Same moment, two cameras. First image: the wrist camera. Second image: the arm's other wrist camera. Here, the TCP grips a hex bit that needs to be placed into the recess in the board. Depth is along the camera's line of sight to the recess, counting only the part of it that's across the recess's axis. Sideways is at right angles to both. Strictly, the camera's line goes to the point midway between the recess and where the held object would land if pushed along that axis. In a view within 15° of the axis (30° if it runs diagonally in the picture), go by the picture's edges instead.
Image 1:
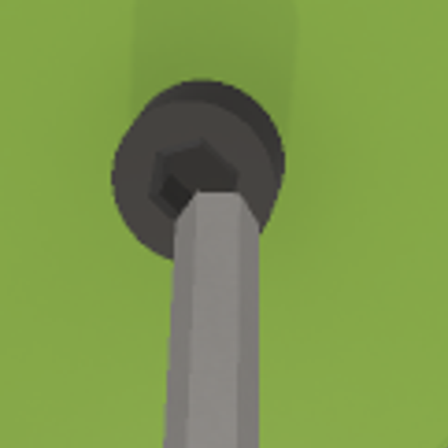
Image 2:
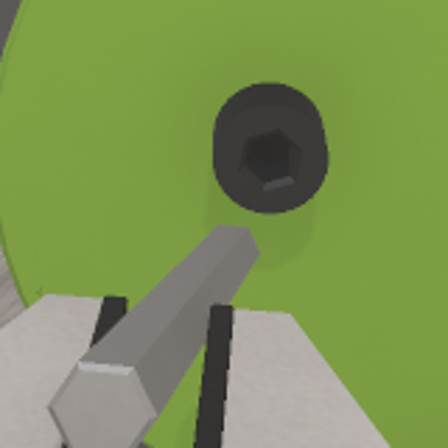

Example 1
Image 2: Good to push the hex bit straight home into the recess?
No. Tilt the hex bit's rear end 5° to the right and 18° away from the viewer, pivoting on its tip. Twist it 21° anticlockwise, as seen from its rear end. Move the hex bit 4.9 mm to the right and 2.4 mm toward the viewer. Then push it straight in.
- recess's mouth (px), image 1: [193, 185]
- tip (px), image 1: [217, 221]
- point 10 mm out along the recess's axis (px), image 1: [176, 216]
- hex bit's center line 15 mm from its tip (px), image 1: [214, 342]
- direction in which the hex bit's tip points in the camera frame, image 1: [-0.05, -0.73, 0.68]
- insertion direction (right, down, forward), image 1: [0.04, -0.49, 0.87]
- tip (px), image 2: [232, 250]
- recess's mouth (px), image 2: [270, 160]
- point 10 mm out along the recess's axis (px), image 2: [273, 192]
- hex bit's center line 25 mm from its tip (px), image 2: [205, 283]
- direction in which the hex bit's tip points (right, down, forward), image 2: [0.04, -0.18, 0.98]
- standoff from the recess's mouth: 20.3 mm
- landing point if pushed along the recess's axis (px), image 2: [231, 180]
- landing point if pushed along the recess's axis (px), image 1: [248, 156]
